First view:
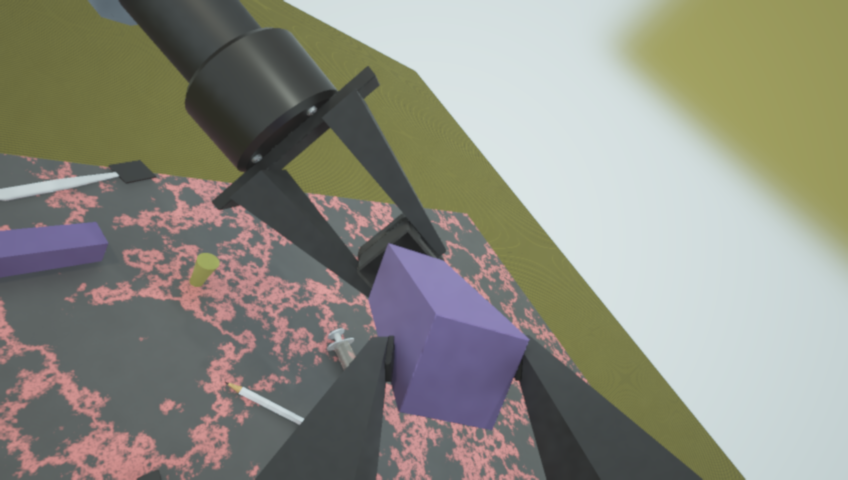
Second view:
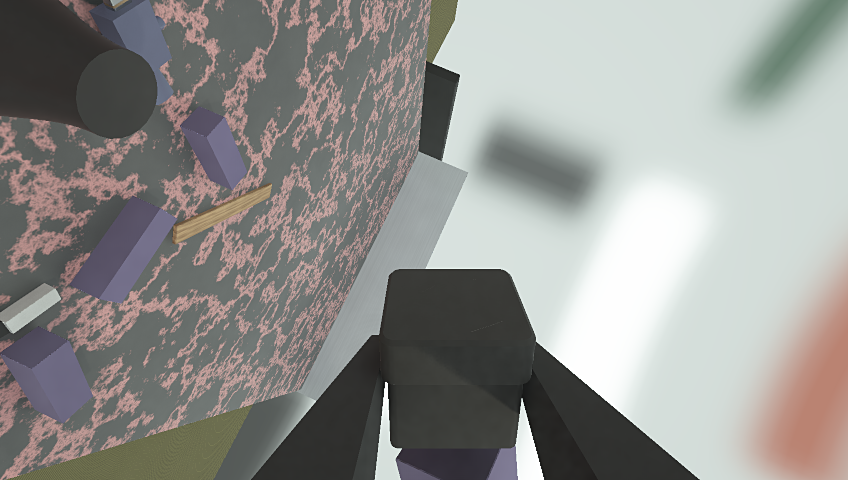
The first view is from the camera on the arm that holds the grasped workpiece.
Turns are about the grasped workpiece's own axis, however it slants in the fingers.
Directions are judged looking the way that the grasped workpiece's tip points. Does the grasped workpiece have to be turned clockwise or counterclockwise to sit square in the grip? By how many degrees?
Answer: counterclockwise, 21.0°
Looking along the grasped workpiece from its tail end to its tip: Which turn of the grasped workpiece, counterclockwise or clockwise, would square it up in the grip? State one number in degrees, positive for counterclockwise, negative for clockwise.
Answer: +21.0
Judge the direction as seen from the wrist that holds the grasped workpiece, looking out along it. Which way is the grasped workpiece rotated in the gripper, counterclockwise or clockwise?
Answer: clockwise
